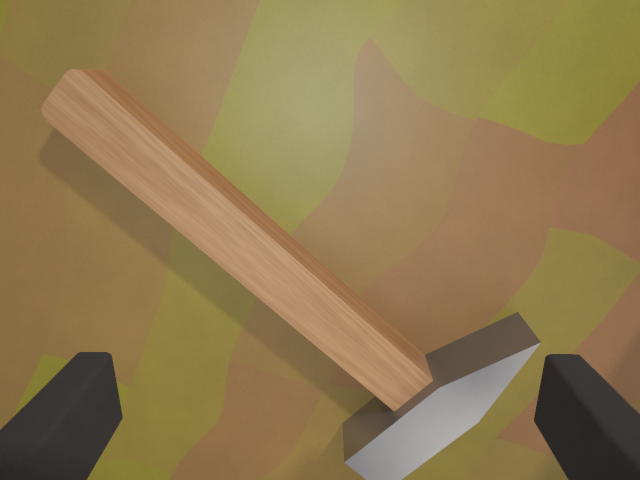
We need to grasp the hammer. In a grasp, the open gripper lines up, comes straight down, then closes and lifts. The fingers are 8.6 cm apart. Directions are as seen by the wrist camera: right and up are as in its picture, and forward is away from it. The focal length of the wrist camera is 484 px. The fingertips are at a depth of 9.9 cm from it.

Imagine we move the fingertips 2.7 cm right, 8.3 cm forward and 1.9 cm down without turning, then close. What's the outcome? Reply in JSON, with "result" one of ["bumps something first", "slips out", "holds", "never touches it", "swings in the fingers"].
{"result": "holds"}

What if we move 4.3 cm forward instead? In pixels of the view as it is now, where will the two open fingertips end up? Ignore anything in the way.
(178, 342) and (472, 343)

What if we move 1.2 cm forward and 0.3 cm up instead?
(139, 359) and (515, 361)
